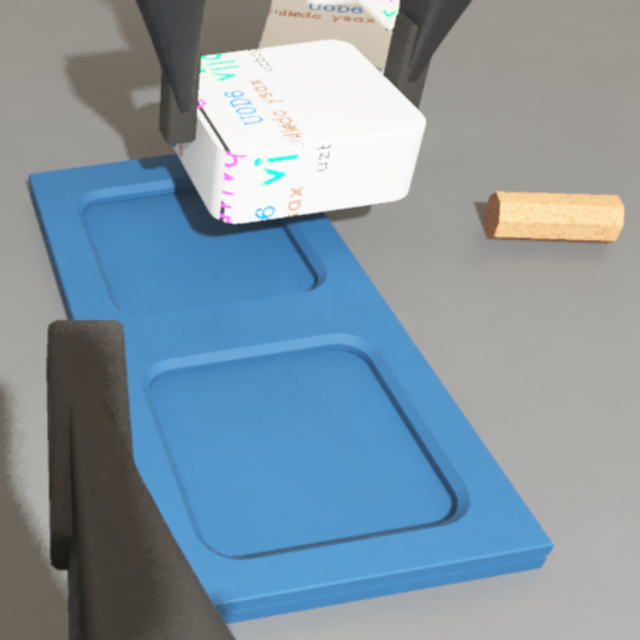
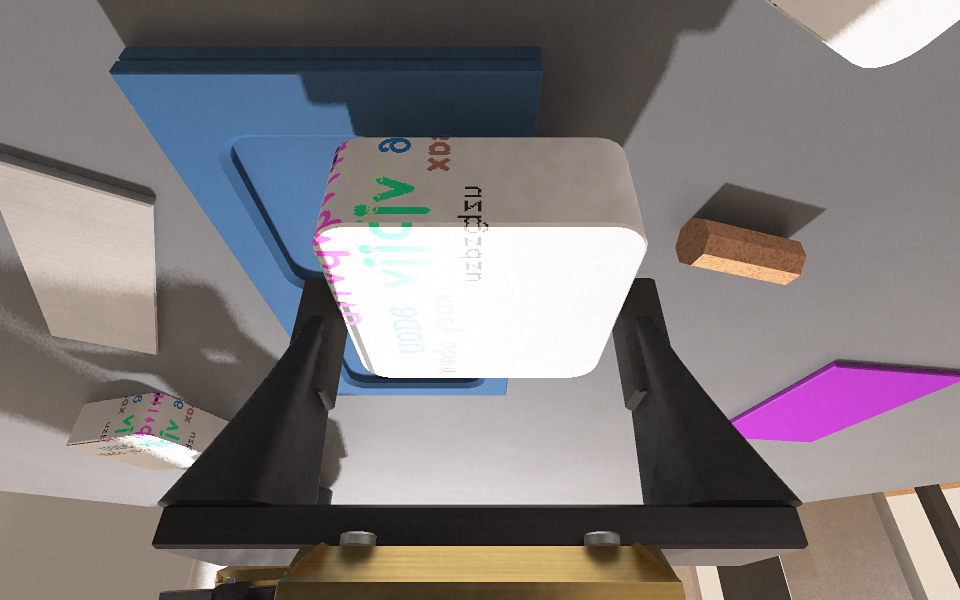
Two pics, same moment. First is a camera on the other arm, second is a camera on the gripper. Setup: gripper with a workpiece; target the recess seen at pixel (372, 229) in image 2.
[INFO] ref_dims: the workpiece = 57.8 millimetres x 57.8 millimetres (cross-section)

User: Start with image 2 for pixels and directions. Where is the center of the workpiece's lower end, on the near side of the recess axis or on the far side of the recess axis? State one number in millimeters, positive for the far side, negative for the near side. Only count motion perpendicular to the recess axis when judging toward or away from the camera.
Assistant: -17
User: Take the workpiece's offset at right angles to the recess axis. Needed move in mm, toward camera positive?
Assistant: -17 mm
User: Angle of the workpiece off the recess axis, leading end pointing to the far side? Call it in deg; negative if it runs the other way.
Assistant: 1
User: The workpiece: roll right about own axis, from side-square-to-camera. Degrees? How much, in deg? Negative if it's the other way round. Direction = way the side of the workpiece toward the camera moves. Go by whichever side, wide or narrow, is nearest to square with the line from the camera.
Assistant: 0
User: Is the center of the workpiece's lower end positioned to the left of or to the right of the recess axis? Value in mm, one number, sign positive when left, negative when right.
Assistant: -27
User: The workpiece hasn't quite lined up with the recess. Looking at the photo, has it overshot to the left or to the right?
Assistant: It has overshot to the right.
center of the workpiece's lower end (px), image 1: (280, 160)
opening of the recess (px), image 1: (195, 236)
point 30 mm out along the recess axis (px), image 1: (203, 149)
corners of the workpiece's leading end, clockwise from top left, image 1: (161, 127), (333, 103), (417, 198), (217, 227)
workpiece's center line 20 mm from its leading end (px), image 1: (289, 99)
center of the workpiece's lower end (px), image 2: (480, 238)
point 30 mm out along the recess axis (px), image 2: (357, 325)
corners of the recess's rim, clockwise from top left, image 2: (216, 142), (480, 142), (480, 289), (298, 289)
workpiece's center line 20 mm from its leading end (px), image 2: (480, 309)
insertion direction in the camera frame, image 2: [0.00, -0.84, 0.54]
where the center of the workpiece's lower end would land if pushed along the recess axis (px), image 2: (479, 195)
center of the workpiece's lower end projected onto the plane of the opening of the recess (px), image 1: (274, 199)
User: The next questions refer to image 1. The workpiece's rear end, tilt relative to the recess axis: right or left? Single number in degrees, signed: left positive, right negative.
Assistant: 1
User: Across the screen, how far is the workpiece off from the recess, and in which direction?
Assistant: 22 mm to the right
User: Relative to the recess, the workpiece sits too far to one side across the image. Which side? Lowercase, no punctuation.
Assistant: right
